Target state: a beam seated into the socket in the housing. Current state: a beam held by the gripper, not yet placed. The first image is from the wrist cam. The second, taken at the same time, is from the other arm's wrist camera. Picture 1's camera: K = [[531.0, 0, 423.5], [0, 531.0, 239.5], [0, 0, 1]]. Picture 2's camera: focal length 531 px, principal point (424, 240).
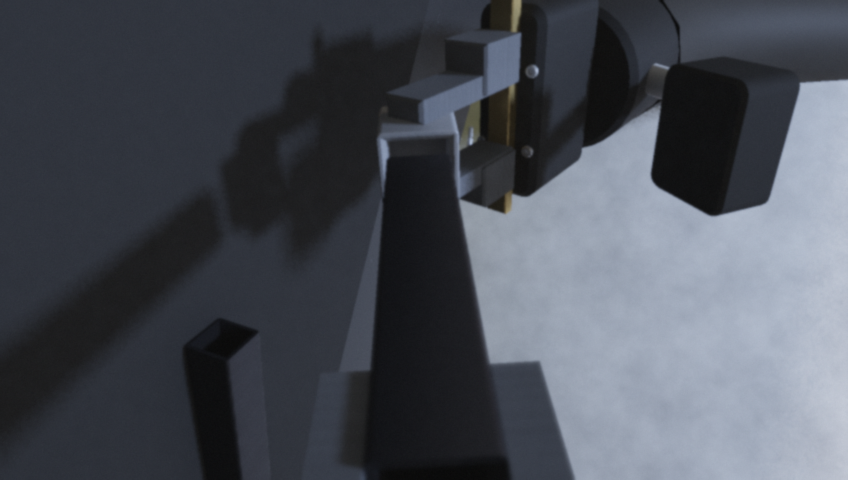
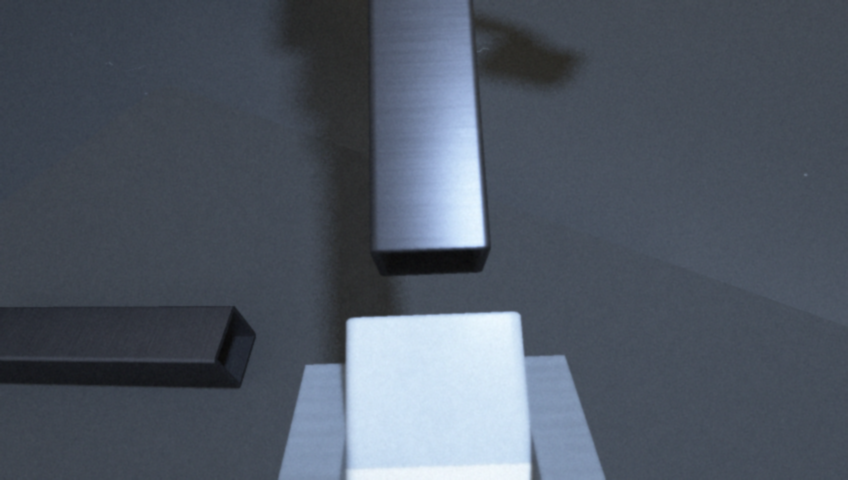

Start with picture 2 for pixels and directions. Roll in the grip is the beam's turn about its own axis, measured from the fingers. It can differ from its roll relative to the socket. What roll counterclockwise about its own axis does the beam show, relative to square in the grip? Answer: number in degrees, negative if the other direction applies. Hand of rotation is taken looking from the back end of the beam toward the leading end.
0
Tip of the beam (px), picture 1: (420, 185)
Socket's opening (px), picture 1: (419, 170)
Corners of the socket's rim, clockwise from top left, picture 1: (385, 142), (449, 139), (450, 196), (390, 199)
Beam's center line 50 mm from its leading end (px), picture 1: (425, 278)
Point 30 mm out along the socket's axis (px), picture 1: (421, 213)
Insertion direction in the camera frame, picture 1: [-0.03, -0.52, 0.85]
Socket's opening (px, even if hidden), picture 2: (433, 325)
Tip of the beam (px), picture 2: (430, 262)
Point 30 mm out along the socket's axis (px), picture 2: (427, 166)
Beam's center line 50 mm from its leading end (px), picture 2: (421, 27)
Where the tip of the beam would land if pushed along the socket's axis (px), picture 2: (433, 325)
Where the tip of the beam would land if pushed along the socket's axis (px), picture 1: (419, 170)
